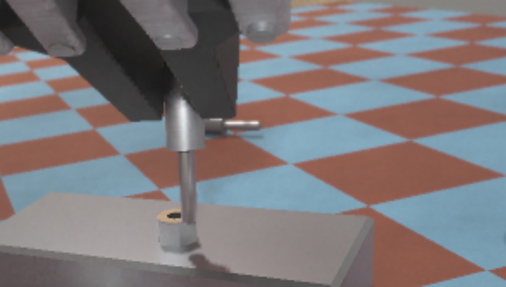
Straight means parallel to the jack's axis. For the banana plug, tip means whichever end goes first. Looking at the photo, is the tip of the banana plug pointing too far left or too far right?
It's pointing too far left.
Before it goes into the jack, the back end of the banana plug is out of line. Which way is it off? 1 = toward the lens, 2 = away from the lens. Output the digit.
2
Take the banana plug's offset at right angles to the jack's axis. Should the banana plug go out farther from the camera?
Yes
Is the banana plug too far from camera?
No
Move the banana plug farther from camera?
Yes
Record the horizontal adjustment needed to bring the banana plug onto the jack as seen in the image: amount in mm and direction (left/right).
3.2 mm left
